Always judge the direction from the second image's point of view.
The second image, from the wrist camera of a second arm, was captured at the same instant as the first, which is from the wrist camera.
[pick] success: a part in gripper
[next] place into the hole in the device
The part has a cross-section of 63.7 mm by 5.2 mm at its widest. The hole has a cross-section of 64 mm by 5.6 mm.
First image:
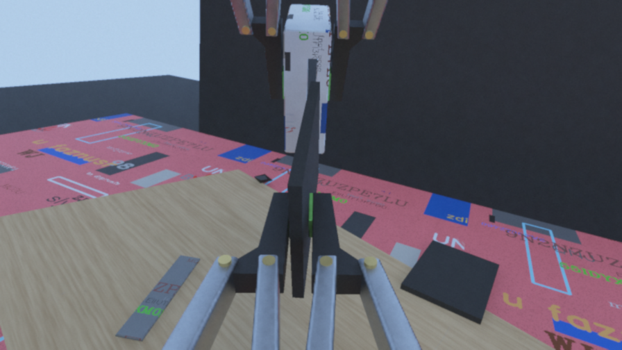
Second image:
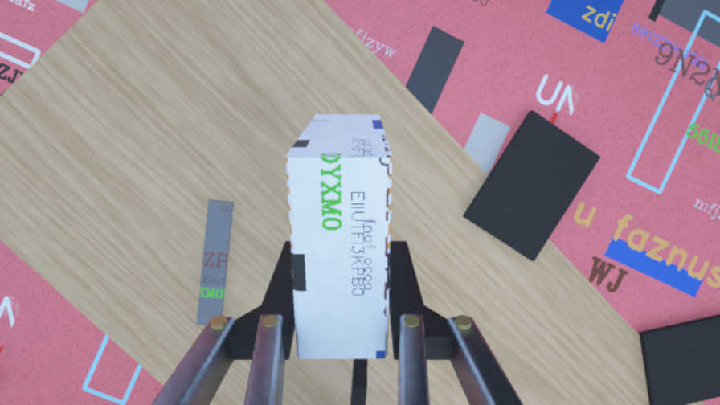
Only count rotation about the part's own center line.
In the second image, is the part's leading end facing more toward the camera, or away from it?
toward
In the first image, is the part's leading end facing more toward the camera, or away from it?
away
